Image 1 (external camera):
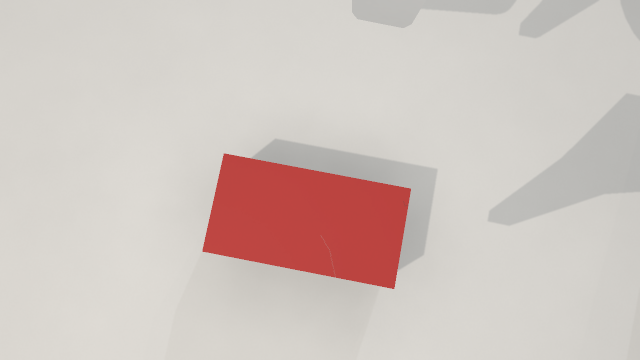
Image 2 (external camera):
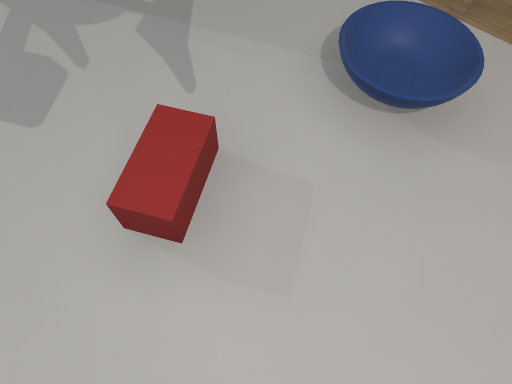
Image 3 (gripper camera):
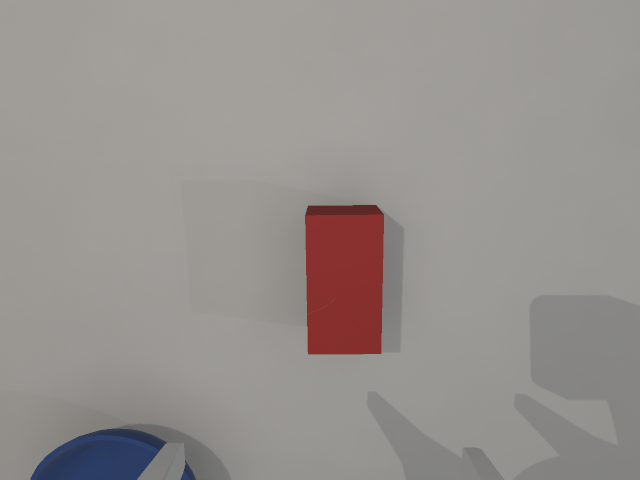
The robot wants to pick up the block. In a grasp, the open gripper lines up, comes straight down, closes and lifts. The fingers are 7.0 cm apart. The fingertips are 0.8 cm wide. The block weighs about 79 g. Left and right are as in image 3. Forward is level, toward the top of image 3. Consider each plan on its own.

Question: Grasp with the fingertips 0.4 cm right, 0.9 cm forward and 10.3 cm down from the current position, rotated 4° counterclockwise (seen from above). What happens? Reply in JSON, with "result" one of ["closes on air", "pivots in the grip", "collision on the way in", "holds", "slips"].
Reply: {"result": "closes on air"}

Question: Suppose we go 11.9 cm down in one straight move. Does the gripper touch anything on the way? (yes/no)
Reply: no

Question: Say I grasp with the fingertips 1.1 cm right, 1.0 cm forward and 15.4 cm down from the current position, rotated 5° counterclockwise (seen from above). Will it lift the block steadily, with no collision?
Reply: No

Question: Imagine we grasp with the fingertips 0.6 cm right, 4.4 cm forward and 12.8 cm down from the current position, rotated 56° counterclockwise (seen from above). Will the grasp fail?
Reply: Yes.

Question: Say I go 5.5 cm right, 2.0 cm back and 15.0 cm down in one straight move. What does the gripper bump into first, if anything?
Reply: The block

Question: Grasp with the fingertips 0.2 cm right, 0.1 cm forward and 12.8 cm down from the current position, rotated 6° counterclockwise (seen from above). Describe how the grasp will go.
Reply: It's held firmly, and lifts cleanly.

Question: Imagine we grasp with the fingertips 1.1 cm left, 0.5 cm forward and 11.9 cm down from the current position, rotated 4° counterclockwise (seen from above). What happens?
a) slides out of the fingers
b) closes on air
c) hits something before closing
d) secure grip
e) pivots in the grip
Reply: c

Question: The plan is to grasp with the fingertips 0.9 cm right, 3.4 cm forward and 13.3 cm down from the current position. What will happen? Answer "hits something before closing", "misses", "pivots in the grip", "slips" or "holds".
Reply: holds

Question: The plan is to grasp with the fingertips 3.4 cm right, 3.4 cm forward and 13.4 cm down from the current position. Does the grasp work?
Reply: No

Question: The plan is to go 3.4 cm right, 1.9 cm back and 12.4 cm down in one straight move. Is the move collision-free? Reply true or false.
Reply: false

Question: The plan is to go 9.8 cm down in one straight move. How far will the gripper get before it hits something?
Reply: All the way

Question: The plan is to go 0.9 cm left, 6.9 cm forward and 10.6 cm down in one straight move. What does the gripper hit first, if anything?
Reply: Nothing
